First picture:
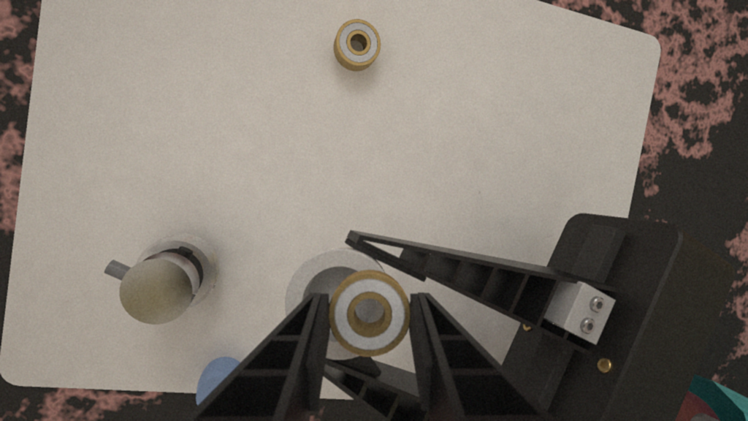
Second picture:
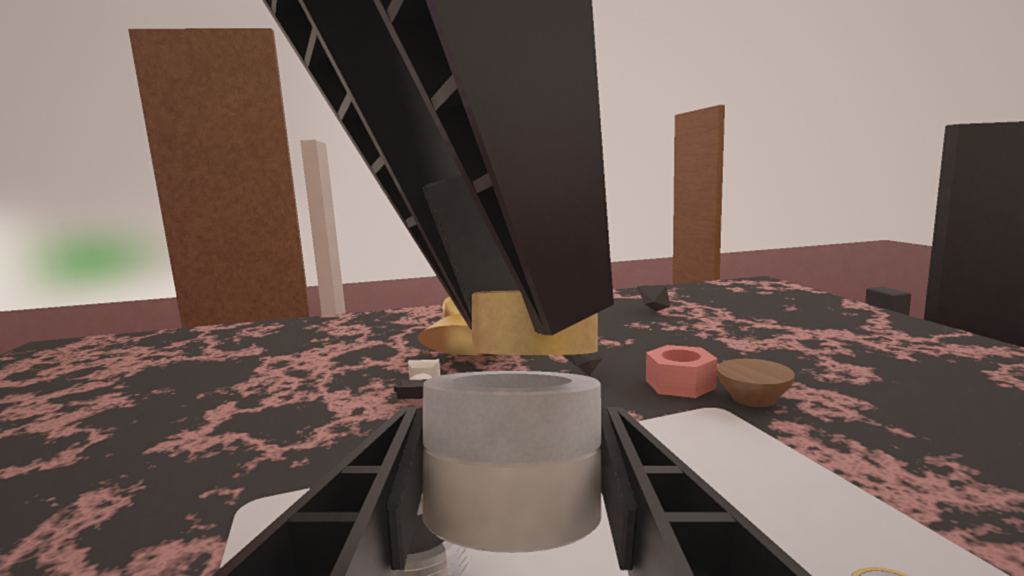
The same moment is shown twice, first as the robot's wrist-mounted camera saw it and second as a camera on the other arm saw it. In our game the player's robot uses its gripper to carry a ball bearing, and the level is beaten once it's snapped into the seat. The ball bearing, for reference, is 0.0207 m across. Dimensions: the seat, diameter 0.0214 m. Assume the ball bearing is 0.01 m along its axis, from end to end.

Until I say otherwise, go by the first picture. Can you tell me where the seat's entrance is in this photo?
(339, 304)
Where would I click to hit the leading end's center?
(369, 307)
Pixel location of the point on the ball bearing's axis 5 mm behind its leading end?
(369, 311)
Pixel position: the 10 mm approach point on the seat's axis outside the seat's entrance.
(336, 310)
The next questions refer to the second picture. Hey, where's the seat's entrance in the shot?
(512, 380)
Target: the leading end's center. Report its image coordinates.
(534, 350)
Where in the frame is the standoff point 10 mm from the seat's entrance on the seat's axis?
(512, 324)
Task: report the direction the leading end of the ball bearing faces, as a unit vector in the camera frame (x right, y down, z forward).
[0.00, 1.00, -0.05]
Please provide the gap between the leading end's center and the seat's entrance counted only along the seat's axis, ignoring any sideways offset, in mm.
5.8 mm
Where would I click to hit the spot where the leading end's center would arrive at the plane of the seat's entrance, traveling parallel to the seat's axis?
(534, 385)
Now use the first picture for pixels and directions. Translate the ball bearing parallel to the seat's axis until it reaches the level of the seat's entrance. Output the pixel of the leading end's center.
(369, 304)
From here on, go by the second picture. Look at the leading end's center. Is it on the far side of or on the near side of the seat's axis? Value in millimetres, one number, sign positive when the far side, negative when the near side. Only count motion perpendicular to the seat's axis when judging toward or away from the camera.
-7.7
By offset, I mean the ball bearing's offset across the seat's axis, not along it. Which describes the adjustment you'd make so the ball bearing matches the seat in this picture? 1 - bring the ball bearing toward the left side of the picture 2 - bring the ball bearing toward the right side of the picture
1
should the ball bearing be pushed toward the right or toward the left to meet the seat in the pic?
toward the left
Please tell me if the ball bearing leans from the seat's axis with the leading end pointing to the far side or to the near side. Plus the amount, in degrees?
0.0°
